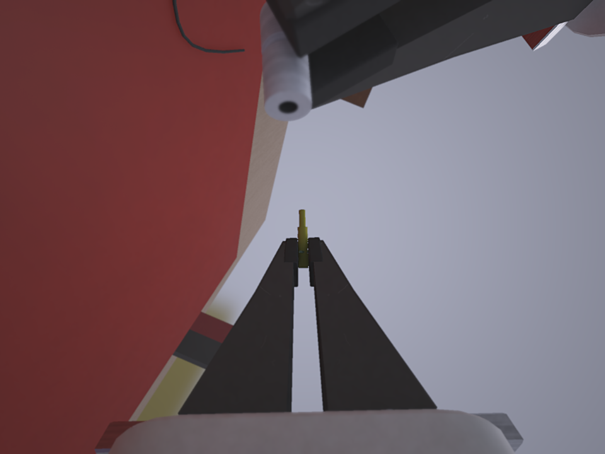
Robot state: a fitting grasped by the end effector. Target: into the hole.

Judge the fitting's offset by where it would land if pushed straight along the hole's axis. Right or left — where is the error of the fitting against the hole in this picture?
Right

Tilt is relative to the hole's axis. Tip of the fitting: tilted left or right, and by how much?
Right by 3°

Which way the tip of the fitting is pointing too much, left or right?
It points too much to the right.

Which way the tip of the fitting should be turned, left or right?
It should be turned to the left.

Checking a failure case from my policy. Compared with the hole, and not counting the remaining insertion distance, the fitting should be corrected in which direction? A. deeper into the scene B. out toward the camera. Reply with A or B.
B

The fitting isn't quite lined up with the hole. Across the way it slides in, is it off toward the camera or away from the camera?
away
